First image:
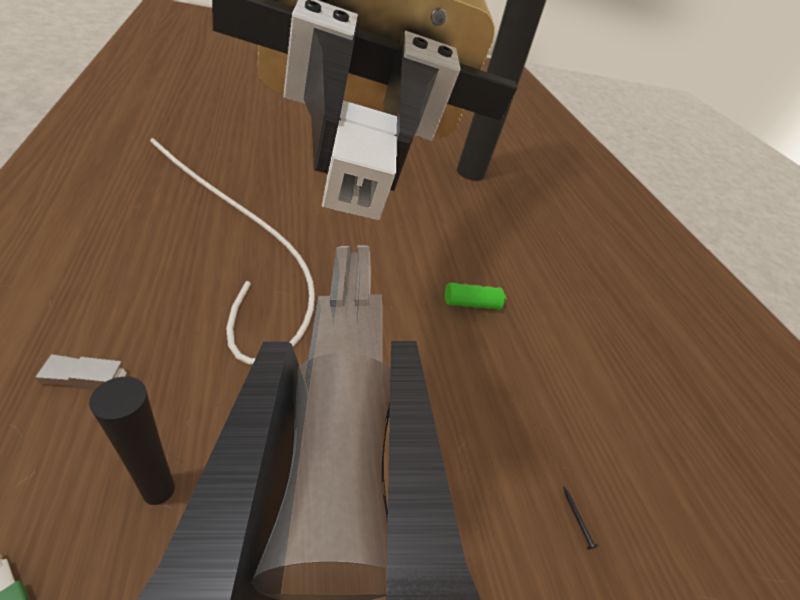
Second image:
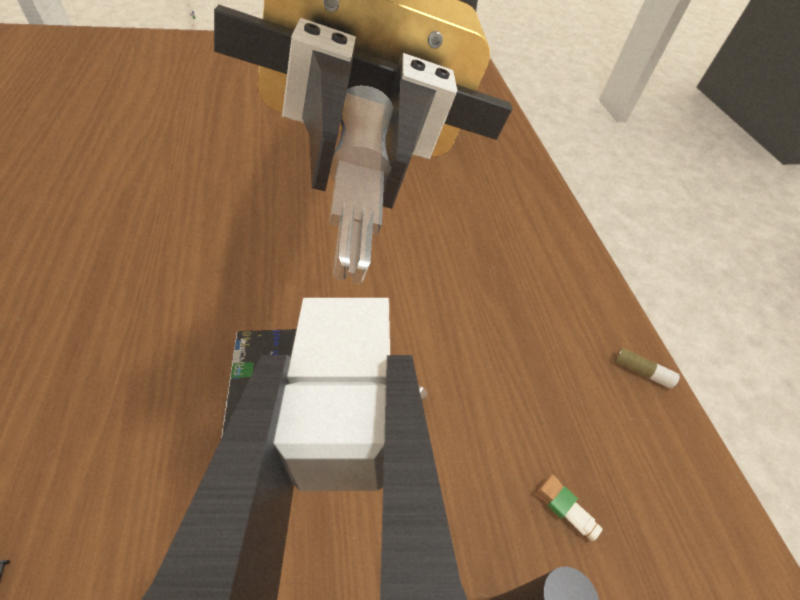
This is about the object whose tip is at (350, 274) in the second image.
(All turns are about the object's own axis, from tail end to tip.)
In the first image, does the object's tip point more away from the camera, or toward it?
away
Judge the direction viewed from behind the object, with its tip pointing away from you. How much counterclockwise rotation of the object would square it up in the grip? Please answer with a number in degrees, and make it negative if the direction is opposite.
0
